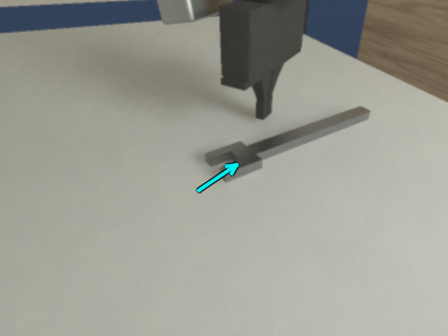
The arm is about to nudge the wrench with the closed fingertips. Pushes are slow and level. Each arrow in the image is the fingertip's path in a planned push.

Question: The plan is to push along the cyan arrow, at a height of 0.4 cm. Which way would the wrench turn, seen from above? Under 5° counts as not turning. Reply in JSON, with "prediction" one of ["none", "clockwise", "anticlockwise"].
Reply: {"prediction": "none"}
